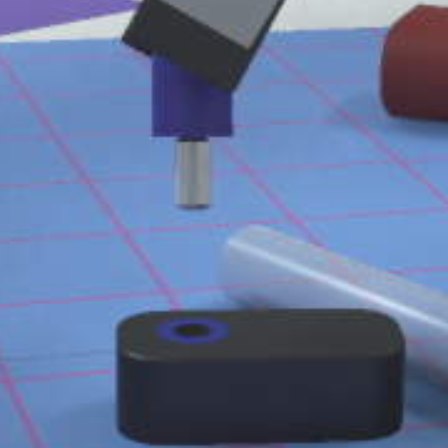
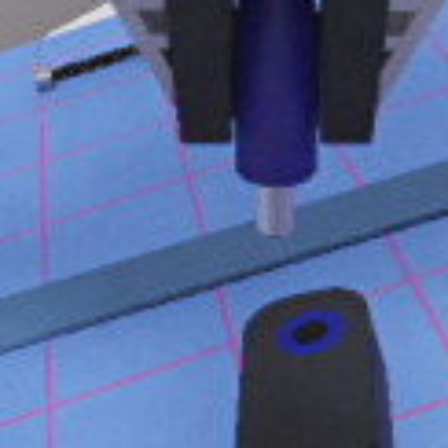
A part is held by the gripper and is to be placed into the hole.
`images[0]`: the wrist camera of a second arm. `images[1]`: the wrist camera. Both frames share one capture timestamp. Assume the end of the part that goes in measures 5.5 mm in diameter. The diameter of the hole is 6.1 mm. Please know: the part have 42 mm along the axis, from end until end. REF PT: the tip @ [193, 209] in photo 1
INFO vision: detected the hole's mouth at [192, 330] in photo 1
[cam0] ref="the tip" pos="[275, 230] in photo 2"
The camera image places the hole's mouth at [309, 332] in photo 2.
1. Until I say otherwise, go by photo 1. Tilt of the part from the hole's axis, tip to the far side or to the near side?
Near side
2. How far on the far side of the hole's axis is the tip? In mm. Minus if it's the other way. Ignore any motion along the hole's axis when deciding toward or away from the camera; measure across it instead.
0.0
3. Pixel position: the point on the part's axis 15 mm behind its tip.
[192, 110]
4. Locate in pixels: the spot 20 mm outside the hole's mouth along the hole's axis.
[193, 207]
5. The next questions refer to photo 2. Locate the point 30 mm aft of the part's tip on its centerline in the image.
[276, 48]
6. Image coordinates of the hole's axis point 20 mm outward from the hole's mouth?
[275, 228]
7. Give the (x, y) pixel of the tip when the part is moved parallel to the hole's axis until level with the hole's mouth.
[309, 332]
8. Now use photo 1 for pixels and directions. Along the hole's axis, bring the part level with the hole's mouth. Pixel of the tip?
[193, 331]
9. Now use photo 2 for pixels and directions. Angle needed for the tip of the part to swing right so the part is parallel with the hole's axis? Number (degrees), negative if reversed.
16
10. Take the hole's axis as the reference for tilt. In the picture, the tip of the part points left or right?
left
